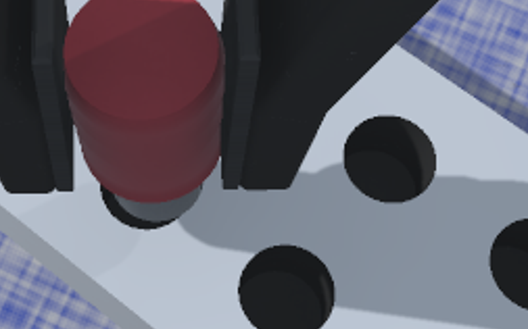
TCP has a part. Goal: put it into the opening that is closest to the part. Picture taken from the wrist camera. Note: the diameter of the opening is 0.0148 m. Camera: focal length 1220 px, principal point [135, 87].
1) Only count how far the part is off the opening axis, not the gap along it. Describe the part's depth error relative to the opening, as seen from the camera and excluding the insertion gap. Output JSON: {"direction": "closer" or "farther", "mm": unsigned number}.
{"direction": "closer", "mm": 1.4}
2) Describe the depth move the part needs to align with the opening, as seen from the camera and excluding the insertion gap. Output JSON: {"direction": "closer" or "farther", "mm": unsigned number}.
{"direction": "farther", "mm": 1.4}
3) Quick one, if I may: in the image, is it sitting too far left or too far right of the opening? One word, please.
right
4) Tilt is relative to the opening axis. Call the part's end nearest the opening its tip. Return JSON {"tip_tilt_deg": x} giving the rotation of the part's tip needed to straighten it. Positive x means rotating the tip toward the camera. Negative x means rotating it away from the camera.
{"tip_tilt_deg": -3}
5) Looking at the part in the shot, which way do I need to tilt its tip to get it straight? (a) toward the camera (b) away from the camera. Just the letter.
b
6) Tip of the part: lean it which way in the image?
Left
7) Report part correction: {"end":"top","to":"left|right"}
{"end":"top","to":"right"}
